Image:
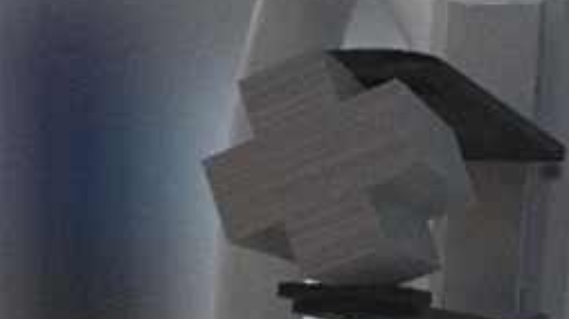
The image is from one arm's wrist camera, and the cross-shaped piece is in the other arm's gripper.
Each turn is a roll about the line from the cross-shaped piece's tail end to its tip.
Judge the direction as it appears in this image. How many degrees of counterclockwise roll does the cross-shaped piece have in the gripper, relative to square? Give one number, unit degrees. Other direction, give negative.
23
